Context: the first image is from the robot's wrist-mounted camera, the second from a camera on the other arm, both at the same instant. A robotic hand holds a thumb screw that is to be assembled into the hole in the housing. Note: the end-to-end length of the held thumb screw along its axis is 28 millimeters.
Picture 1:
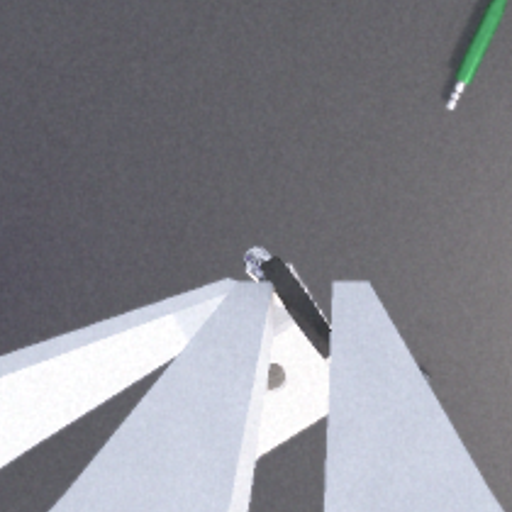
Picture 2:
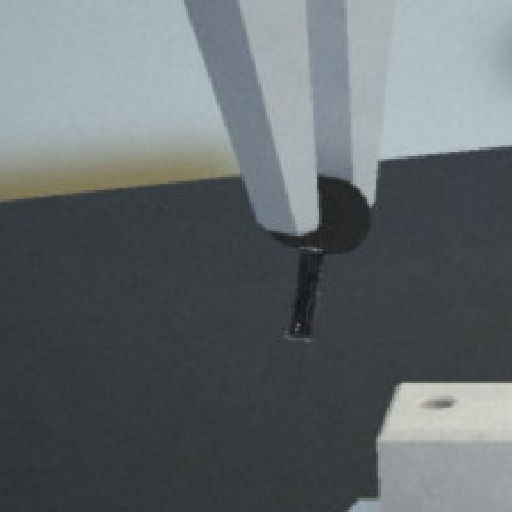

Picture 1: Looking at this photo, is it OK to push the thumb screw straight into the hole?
Not yet. Swing the thumb screw's rear end 16° left and 2° towards the camera, pivoting on its tip. Move the thumb screw 27.0 mm away from the camera. Then slide it straight in.
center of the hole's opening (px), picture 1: [271, 377]
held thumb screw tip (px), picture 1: [255, 259]
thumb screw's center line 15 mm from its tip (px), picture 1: [284, 290]
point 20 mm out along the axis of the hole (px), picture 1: [277, 434]
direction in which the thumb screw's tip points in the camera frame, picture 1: [-0.43, -0.17, 0.89]
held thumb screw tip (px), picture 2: [299, 339]
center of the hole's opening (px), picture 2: [436, 401]
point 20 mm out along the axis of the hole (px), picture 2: [433, 281]
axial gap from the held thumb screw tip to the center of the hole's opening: 7.6 mm
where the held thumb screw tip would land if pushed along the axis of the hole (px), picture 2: [302, 380]
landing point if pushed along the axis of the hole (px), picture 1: [254, 245]

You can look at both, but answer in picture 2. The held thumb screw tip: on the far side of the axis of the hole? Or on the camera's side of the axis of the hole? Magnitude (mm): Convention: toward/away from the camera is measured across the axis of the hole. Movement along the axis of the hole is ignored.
15.1 mm to the far side

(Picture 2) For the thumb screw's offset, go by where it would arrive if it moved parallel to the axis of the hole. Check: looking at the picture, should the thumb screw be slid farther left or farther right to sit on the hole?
Farther right

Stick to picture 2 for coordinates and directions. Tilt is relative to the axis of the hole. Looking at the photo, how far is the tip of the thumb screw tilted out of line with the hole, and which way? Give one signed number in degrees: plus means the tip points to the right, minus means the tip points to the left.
-11°

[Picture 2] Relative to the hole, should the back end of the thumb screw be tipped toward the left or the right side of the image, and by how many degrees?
Toward the left side, 11 degrees
